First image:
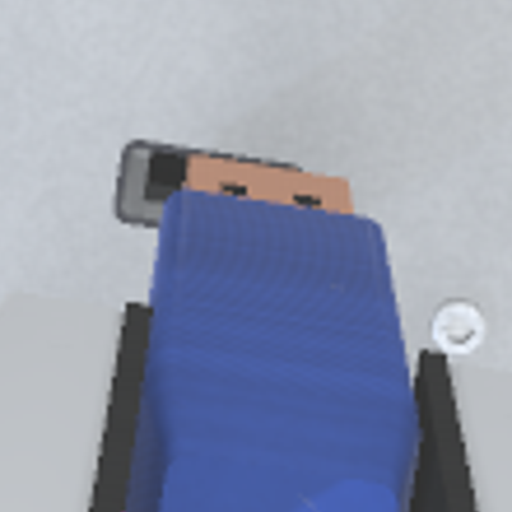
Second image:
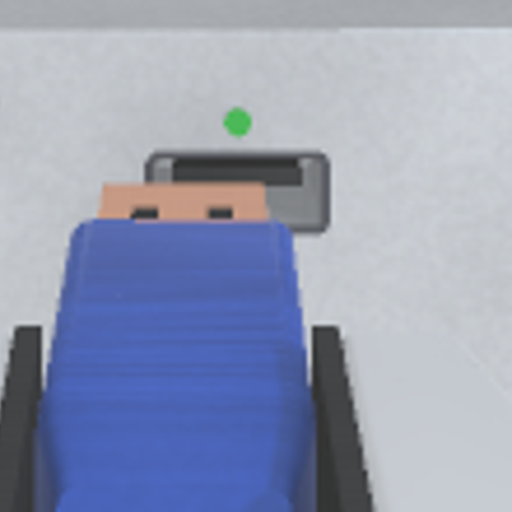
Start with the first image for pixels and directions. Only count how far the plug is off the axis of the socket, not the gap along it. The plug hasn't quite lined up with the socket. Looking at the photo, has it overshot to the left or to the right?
It has overshot to the right.

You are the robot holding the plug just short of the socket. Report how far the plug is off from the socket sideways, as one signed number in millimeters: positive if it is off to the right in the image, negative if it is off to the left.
+4.1 mm

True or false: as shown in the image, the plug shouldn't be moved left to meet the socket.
False
